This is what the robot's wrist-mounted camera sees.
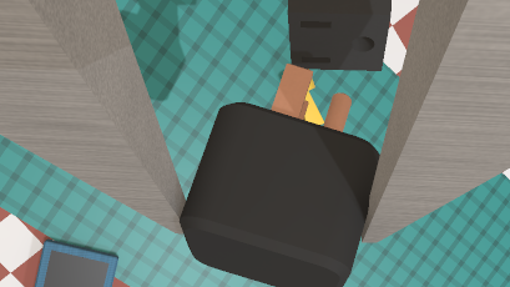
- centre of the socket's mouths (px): (337, 43)
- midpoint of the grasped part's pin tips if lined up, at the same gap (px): (336, 79)

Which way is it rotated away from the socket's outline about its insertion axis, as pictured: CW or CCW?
CW

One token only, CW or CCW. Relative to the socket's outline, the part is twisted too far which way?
CW
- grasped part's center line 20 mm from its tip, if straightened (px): (315, 167)

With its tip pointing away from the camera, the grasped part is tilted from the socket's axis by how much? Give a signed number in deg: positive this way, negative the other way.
0.6

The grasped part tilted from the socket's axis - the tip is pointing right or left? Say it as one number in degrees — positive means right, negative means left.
13.7

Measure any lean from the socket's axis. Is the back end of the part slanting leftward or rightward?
It slants leftward.
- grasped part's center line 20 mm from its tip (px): (295, 164)
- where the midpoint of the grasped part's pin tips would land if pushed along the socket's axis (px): (320, 55)
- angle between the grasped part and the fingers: 89.8°
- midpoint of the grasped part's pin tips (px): (319, 90)
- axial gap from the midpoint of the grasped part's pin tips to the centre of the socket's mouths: 9.4 mm

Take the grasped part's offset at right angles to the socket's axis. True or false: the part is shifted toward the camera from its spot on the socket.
False

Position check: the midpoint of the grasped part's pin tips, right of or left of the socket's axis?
left

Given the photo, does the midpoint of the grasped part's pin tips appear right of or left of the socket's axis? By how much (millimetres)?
4.0 mm left
